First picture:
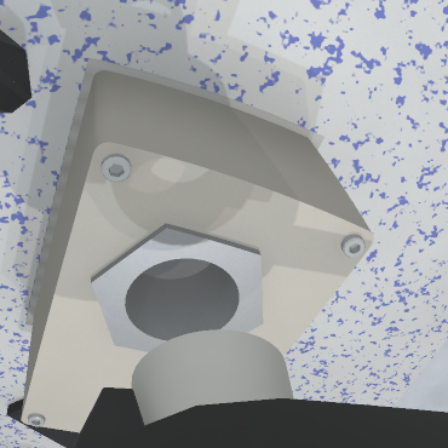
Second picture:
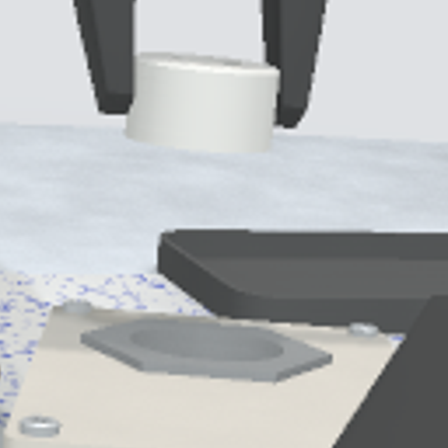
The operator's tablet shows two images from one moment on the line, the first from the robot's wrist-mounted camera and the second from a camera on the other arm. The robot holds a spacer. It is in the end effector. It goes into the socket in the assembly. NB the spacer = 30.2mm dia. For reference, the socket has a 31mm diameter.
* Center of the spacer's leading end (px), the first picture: (209, 380)

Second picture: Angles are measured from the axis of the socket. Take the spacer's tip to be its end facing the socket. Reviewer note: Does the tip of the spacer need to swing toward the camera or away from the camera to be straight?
The tip needs to swing 2° toward the camera.

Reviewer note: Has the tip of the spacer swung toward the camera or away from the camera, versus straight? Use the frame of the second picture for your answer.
The tip has swung 2° away from the camera.
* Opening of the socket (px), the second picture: (207, 343)
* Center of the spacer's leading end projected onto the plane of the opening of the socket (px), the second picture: (180, 325)
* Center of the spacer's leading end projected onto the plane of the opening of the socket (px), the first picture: (187, 252)
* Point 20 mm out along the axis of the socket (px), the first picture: (190, 361)

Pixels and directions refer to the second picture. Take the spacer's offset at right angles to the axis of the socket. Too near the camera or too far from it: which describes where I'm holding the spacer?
Too far from it.

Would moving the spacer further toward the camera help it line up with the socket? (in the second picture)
Yes
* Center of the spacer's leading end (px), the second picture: (197, 141)
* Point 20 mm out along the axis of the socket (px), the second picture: (216, 245)
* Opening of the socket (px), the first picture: (182, 303)
